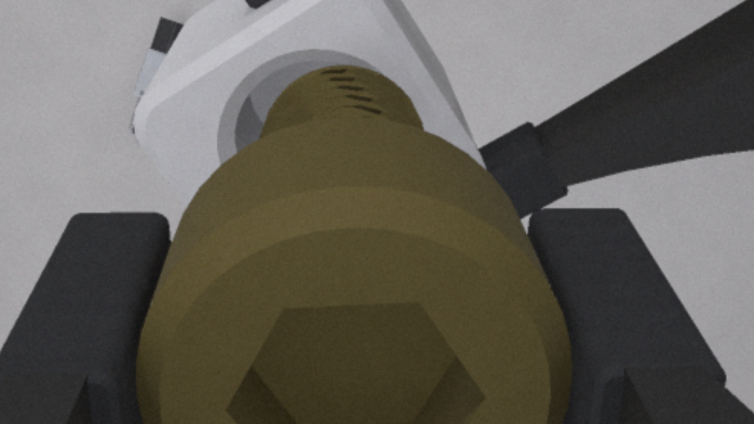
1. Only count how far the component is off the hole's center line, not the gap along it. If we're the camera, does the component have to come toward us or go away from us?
away from us

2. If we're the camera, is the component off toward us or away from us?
toward us

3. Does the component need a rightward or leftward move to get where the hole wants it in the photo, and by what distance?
Leftward, 3.2 mm
